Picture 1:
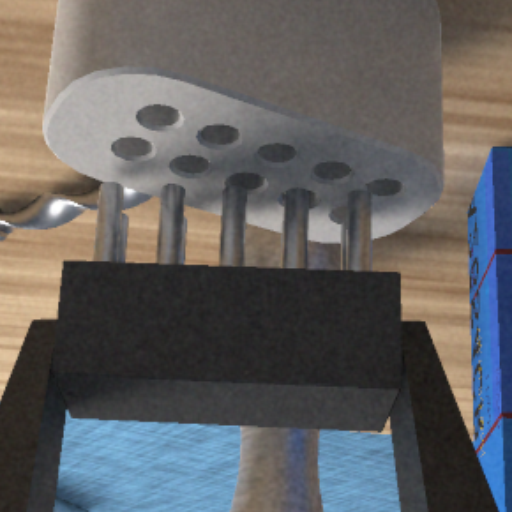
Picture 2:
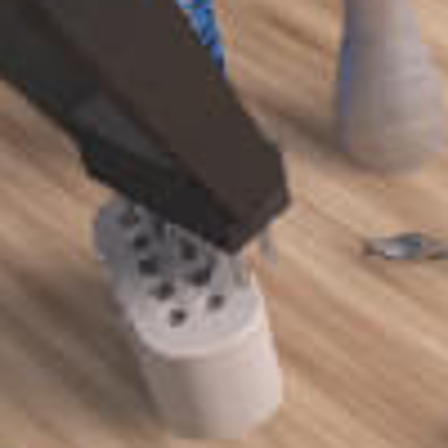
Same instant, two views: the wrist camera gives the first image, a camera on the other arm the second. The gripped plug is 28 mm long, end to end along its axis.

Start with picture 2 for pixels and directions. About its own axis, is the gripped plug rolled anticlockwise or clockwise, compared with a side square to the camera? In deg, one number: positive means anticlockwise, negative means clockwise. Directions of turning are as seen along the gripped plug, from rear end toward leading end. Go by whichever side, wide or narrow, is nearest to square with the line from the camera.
35

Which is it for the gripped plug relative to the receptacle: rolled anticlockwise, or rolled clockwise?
anticlockwise

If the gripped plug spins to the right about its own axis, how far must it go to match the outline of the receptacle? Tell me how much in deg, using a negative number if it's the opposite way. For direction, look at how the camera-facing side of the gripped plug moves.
-28

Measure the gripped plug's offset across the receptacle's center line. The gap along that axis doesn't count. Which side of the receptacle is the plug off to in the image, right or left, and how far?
Right, 7.5 mm

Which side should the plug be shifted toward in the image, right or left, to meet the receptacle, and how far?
Left, 7.5 mm

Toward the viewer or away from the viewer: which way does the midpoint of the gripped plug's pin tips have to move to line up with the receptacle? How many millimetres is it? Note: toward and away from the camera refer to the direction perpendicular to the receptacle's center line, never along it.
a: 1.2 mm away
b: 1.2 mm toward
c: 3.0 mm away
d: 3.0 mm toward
b

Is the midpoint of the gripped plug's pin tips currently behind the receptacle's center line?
yes
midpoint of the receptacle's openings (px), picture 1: x=261, y=170
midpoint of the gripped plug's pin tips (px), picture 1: x=234, y=207
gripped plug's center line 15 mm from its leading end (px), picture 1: x=229, y=310
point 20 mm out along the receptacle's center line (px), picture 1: x=254, y=314
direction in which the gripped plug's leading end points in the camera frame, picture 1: [0.06, -0.93, 0.35]
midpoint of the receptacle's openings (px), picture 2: x=168, y=257
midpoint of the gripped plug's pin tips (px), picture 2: x=200, y=238
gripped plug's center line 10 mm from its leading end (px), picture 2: x=190, y=201
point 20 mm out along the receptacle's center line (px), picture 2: x=146, y=183
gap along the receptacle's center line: 1.7 mm
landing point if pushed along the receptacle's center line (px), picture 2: x=202, y=244
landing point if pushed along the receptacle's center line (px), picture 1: x=235, y=196

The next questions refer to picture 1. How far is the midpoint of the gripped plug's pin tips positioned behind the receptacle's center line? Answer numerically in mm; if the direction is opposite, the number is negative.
6.9
